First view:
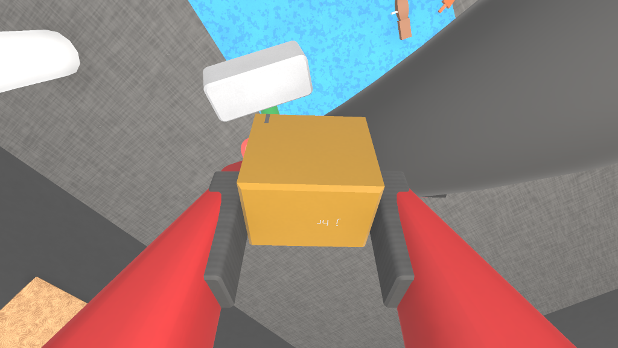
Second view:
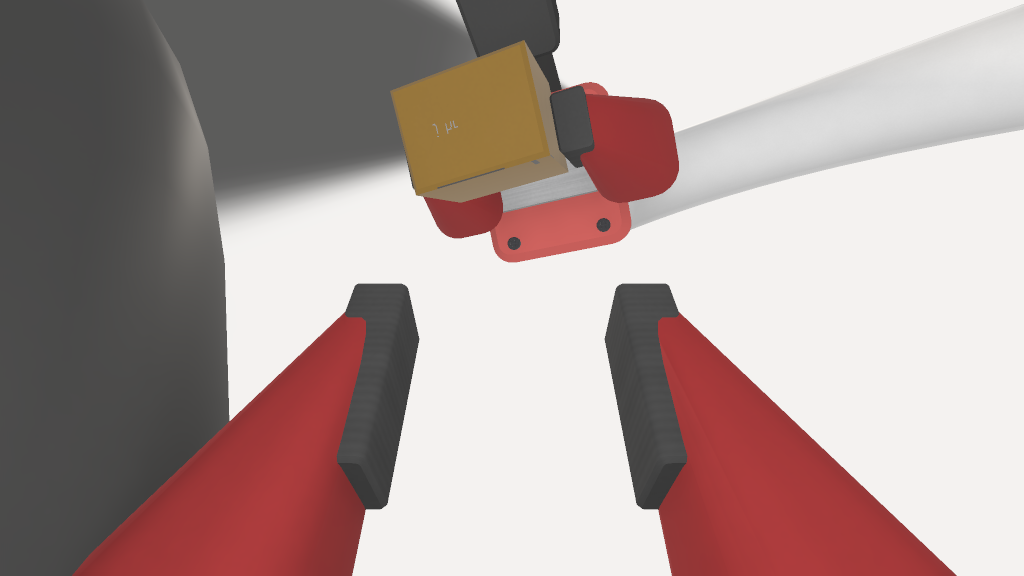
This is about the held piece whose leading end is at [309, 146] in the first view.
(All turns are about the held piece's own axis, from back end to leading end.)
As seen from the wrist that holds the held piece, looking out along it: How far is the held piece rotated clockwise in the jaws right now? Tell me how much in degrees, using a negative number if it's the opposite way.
2

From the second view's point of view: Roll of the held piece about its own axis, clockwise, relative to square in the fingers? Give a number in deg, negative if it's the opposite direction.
-2

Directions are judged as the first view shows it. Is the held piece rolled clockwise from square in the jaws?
Yes

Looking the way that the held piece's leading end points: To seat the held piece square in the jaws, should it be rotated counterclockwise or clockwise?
Counterclockwise
